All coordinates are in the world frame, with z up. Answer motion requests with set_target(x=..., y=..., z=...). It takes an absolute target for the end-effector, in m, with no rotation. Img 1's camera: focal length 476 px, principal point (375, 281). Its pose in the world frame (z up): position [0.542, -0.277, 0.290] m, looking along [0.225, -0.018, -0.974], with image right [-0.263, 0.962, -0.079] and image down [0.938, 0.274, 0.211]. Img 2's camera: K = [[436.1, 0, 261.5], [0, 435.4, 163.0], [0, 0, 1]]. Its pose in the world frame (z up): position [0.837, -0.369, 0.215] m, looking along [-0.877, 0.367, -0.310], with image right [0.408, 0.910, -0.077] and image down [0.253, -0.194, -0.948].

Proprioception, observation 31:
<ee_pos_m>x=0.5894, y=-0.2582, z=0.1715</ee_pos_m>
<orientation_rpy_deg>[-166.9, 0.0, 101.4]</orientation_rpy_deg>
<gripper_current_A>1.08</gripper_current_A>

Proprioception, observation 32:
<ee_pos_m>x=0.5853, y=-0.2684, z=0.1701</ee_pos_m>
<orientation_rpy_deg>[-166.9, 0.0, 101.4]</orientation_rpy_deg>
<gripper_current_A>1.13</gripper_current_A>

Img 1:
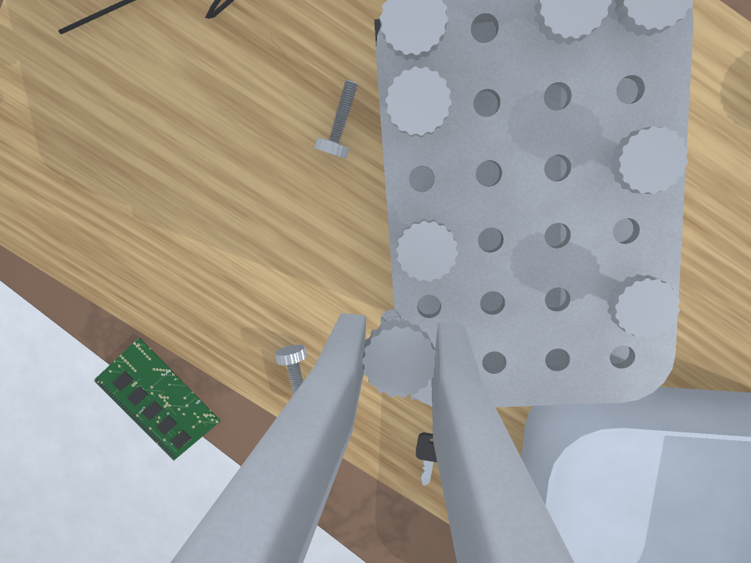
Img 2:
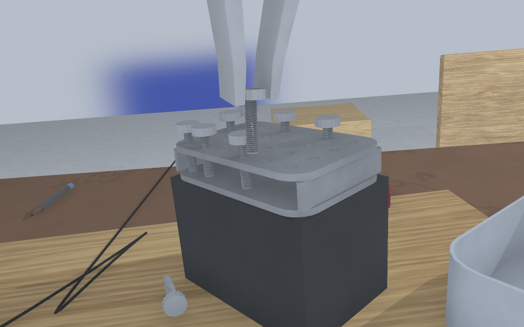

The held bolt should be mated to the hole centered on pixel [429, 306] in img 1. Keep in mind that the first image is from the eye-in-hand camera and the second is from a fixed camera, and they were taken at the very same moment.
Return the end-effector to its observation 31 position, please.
set_target(x=0.5894, y=-0.2582, z=0.1715)
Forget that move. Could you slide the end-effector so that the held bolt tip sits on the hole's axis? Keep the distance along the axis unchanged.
set_target(x=0.5795, y=-0.2567, z=0.1701)
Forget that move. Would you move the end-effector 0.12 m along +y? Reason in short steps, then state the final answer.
Now at x=0.5853, y=-0.2684, z=0.1701
Move by x=0.0000, y=0.1200, z=0.0000
x: 0.5853 + 0.0000 = 0.5853
y: -0.2684 + 0.1200 = -0.1484
z: 0.1701 + 0.0000 = 0.1701
Answer: set_target(x=0.5853, y=-0.1484, z=0.1701)
